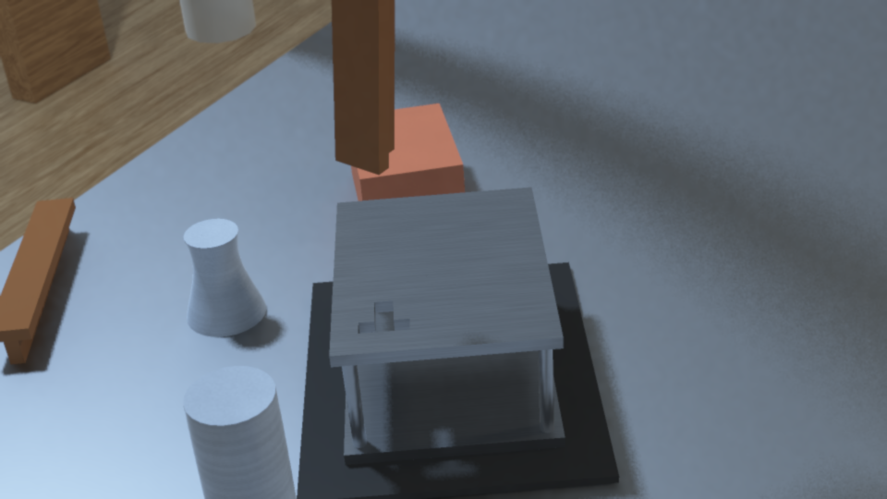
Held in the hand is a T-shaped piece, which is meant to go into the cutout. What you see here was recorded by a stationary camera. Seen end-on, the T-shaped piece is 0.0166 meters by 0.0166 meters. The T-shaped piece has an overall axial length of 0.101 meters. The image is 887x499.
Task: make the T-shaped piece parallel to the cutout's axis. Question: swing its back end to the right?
no
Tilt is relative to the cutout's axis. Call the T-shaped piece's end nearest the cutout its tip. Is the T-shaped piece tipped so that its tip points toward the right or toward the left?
Its tip points toward the left.
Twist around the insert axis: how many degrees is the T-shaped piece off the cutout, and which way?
34°, clockwise
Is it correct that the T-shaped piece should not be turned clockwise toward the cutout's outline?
Yes
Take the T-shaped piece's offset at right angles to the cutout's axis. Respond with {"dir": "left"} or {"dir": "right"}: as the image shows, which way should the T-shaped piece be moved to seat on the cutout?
{"dir": "left"}
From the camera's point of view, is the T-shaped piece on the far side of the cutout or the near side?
The far side
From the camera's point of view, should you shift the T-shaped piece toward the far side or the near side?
The near side
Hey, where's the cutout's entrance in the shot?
(383,316)
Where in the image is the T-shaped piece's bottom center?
(372,157)
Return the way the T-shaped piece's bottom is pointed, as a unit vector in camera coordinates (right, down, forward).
[-0.02, 0.84, 0.54]
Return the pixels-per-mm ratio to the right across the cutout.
3.0
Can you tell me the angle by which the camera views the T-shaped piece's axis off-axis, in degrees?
61
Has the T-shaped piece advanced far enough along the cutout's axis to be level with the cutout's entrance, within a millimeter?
no
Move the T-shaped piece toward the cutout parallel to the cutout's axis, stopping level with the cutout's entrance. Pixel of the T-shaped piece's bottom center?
(388,307)
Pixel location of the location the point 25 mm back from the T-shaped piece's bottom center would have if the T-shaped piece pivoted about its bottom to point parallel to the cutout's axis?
(364,85)
